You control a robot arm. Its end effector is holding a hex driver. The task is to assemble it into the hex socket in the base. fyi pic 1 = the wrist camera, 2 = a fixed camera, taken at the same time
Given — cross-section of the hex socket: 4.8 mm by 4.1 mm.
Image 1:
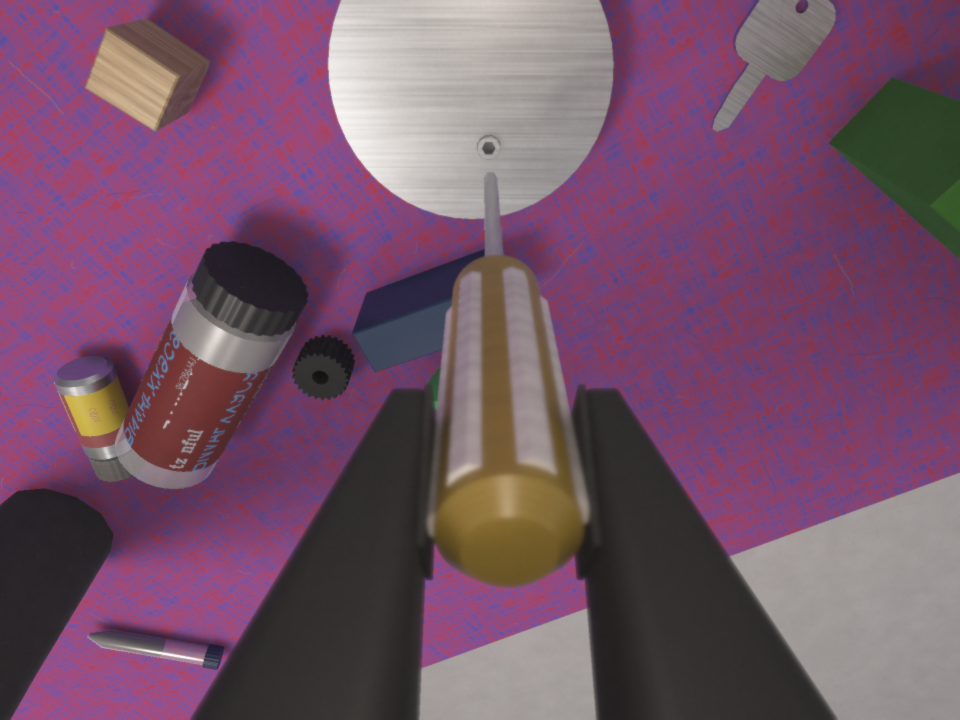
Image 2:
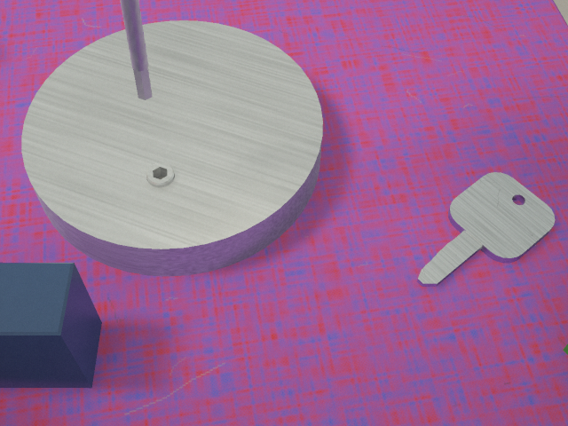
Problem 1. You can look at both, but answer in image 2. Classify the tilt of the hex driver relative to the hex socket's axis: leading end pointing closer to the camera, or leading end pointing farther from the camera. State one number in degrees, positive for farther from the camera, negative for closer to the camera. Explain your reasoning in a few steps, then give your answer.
Leading end at [145, 95]
20 mm back along its center line: [134, 32]
If it were straight, that would be at [132, 34]
The difference has a component of 1.2 px farther from the camera
At about 2.98 px/mm, that's 1.2 / 2.98 = 0.4 mm
Its rear end leans asin(0.4 / 20) = 1° that way, so its leading end points closer to the camera
Answer: -1
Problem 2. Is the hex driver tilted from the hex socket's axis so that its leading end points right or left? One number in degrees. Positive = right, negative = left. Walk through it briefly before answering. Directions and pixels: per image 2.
Leading end at [145, 95]
20 mm back along its center line: [134, 32]
If it were straight, that would be at [132, 34]
The difference has a component of 3.0 px right
At about 4.41 px/mm, that's 3.0 / 4.41 = 0.7 mm
Its rear end leans asin(0.7 / 20) = 2° that way, so its leading end points left
Answer: -2
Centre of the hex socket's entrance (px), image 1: [488, 148]
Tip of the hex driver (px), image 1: [490, 177]
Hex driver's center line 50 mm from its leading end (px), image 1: [493, 236]
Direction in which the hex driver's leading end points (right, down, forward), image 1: [0.00, -0.51, 0.86]
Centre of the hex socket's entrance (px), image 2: [160, 173]
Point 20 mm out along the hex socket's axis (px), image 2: [150, 127]
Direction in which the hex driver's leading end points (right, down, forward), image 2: [-0.04, 0.58, 0.82]
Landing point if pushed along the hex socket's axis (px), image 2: [162, 173]
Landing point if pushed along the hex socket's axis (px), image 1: [490, 148]
